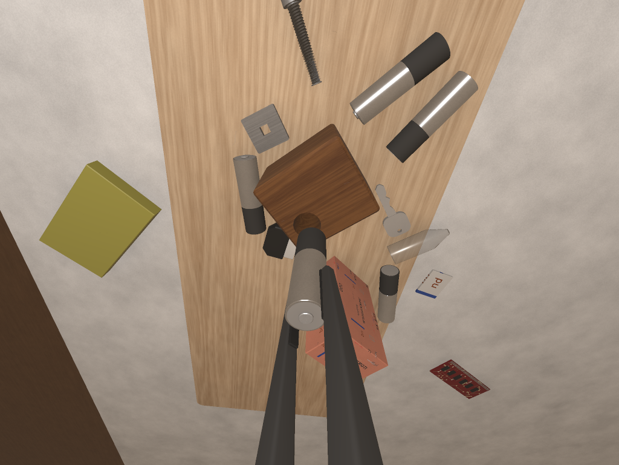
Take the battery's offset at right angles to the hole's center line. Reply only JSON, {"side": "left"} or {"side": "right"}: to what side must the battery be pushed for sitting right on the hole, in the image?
{"side": "left"}
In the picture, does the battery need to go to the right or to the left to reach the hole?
It needs to go to the left.
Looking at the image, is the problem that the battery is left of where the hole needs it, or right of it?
It's right of it.
